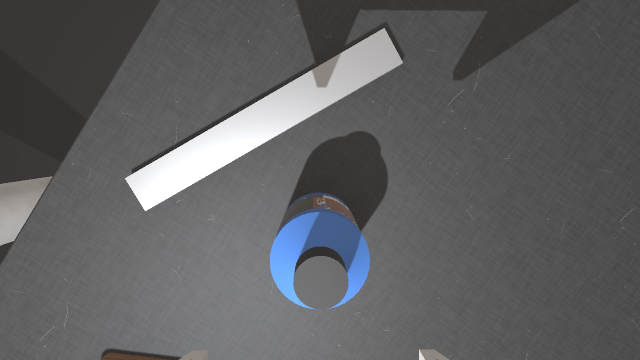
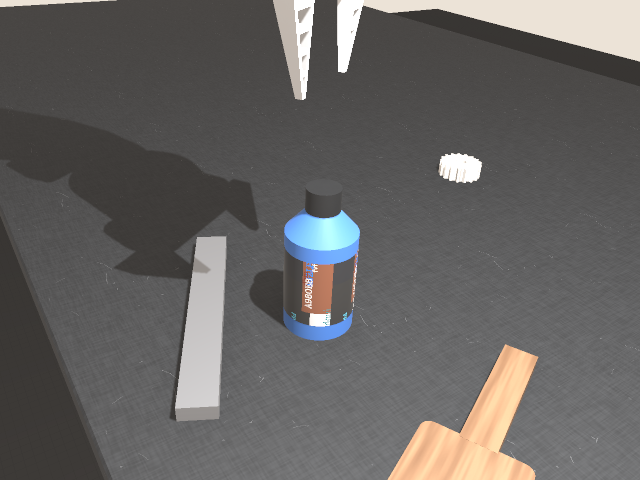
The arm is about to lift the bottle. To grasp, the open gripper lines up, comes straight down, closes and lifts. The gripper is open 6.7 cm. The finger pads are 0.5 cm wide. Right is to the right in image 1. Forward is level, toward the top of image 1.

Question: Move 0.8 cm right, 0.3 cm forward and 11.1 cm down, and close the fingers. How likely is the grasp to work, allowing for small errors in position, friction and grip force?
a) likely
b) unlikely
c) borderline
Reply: c
